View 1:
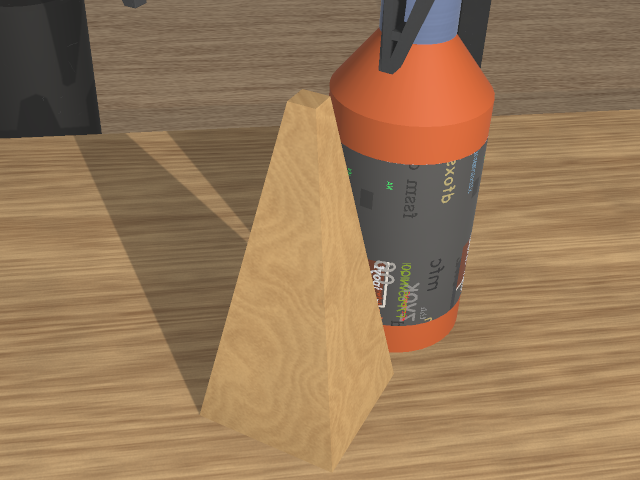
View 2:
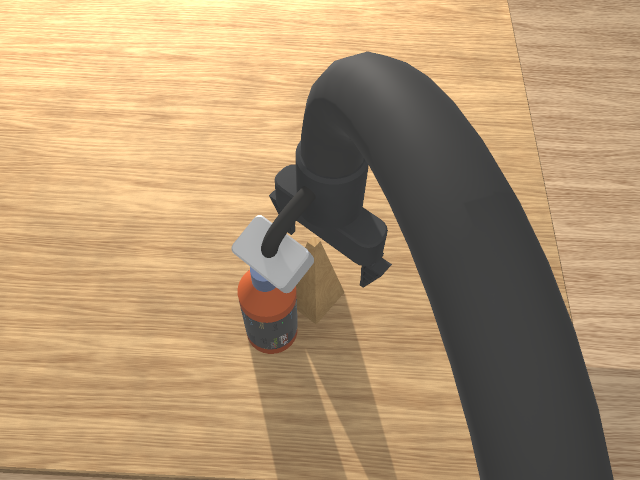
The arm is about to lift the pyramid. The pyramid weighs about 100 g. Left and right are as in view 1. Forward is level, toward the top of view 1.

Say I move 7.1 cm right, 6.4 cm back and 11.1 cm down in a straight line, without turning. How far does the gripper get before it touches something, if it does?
About 8.7 cm
